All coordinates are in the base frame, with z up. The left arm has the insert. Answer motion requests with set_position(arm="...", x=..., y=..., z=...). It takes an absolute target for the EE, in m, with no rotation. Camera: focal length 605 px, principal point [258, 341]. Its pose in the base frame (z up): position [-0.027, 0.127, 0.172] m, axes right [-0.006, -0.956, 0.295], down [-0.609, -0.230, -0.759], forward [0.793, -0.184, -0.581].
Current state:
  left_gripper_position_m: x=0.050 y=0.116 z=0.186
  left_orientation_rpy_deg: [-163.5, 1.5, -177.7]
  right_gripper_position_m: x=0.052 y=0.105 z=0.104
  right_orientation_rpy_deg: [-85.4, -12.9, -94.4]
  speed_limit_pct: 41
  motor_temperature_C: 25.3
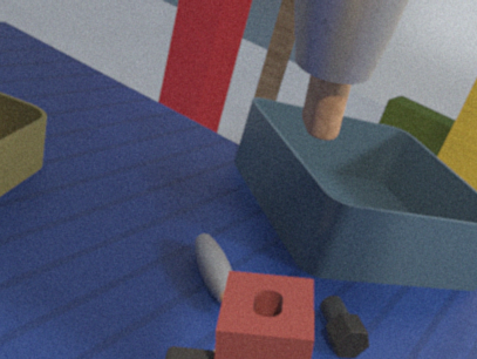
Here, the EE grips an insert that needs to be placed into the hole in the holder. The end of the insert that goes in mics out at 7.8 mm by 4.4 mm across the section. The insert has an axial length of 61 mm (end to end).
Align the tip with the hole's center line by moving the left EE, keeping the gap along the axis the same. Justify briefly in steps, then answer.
Now at x=0.050 y=0.116 z=0.186
Move by x=0.000 y=0.004 z=-0.001
x: 0.050 + 0.000 = 0.050
y: 0.116 + 0.004 = 0.120
z: 0.186 - 0.001 = 0.185
Answer: set_position(arm="left", x=0.050, y=0.120, z=0.185)
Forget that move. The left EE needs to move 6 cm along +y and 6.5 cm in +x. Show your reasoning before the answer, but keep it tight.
Now at x=0.050 y=0.116 z=0.186
Move by x=0.065 y=0.060 z=0.000
x: 0.050 + 0.065 = 0.115
y: 0.116 + 0.060 = 0.176
z: 0.186 + 0.000 = 0.186
Answer: set_position(arm="left", x=0.115, y=0.176, z=0.186)
